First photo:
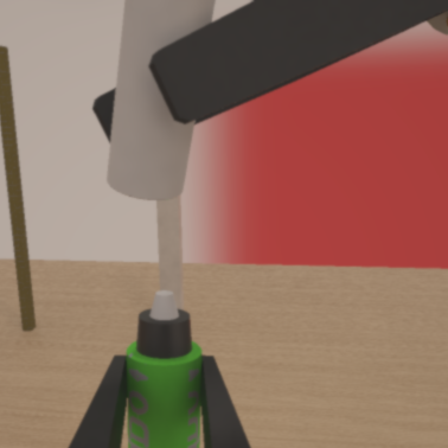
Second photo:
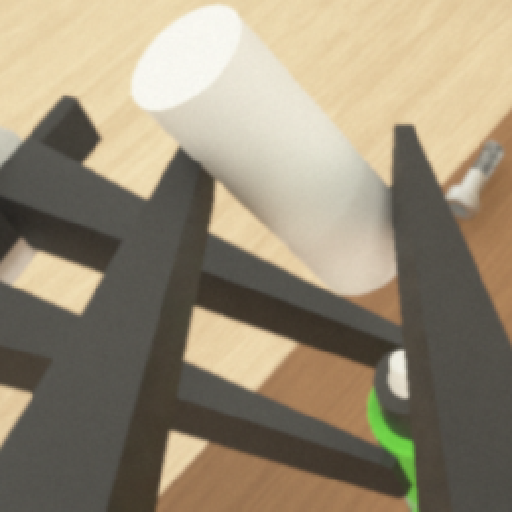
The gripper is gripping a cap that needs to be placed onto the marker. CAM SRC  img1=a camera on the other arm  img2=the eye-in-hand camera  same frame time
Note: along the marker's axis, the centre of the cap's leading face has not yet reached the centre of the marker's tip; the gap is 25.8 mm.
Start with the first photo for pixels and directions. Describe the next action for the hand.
Tilt the cap's tail end 8° to the left and 14° further from the camera, pivoting on its leading end. Shift the cap 4.4 mm to the right and 2.2 mm further from the camera. Then guide it straight on.
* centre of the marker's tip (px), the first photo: (164, 293)
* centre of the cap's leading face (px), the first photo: (145, 185)
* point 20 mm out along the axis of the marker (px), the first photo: (164, 209)
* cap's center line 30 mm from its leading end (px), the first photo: (164, 43)
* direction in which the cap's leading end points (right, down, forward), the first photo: [-0.16, 0.84, 0.51]
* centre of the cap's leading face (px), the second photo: (366, 246)
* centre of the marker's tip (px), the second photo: (402, 361)
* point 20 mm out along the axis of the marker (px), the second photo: (375, 294)
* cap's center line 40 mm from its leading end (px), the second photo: (217, 89)
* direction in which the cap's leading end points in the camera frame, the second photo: [0.51, 0.64, 0.57]
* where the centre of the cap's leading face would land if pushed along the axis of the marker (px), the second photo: (401, 334)
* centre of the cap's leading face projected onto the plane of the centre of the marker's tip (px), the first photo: (145, 295)
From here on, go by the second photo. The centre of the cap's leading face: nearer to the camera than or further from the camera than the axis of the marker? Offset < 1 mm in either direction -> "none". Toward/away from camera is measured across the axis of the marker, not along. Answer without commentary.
further
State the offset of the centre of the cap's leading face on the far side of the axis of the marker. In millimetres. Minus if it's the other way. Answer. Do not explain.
4.7
